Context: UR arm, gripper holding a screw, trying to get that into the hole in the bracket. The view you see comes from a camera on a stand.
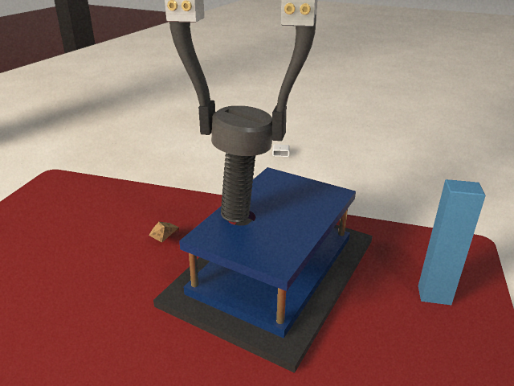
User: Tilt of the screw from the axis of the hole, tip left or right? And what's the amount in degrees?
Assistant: 5° left
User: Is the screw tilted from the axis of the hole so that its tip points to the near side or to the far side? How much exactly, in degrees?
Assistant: 1° to the far side
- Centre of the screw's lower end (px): (234, 214)
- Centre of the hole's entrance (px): (241, 217)
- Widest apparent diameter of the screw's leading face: 26 px
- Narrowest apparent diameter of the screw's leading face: 15 px
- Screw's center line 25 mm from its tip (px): (237, 183)
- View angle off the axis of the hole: 56°
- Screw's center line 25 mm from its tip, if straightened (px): (234, 183)
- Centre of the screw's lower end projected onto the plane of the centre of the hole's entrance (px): (234, 216)
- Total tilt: 5°
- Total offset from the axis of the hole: 4 mm
